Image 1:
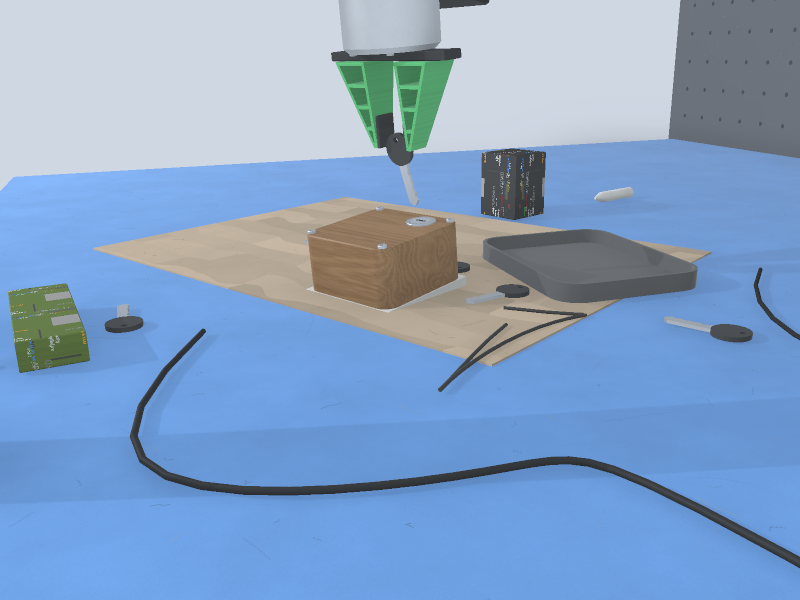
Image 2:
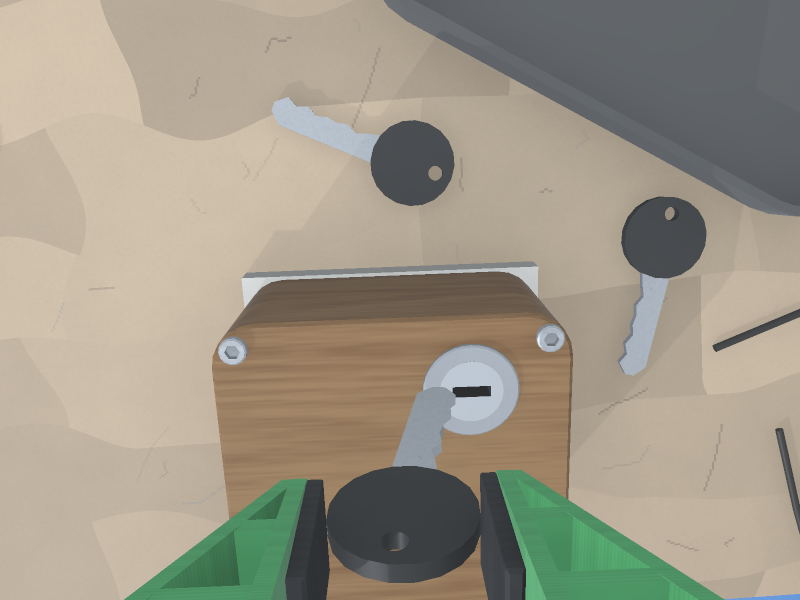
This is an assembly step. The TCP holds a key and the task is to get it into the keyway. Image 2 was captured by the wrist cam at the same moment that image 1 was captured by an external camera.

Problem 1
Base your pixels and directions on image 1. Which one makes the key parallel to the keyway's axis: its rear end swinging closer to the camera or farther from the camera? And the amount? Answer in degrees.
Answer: 5° closer
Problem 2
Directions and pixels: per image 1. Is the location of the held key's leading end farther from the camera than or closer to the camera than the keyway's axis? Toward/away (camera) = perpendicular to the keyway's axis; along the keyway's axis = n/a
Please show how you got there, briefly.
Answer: Image 1: tip at [415, 204], keyway at [420, 220]
Image 2: tip at [439, 391], keyway at [471, 391]
Let g be the gap along the axis, d the offset away from image 1's camera, and s the offset to the right in image 1
s ≈ -2.8 mm
In image 1 it looks 11.3 mm out along the axis: 0.96 g + 0.27 d = 11.3
In image 2 it looks -1.9 mm out along the axis: 0.41 g - 0.81 d - 0.42 s = -1.9
Solving: g = 9.4 mm, d = 8.5 mm
Final answer: Farther
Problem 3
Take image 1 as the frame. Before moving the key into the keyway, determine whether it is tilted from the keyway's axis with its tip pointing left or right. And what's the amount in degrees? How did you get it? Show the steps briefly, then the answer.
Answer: Tip at [415, 204]
50 mm back along its center line: [395, 136]
If it were straight, that would be at [410, 133]
The difference has a component of 15.2 px left
At about 1.45 px/mm, that's 15.2 / 1.45 = 10.5 mm
Its rear end leans asin(10.5 / 50) = 12° that way, so its tip points right
Final answer: 12° right
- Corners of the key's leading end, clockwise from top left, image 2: [433, 386], [445, 387], [445, 396], [433, 395]
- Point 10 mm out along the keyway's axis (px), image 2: [477, 410]
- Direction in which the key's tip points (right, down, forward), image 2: [0.19, -0.35, 0.92]
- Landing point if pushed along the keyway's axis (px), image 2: [436, 374]
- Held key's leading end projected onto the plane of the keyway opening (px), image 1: [416, 217]
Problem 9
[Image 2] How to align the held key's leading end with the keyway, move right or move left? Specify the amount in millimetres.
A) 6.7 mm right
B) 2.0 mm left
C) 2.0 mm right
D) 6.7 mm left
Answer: A
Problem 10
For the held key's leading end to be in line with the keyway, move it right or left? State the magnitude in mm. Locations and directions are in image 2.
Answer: 6.7 mm right
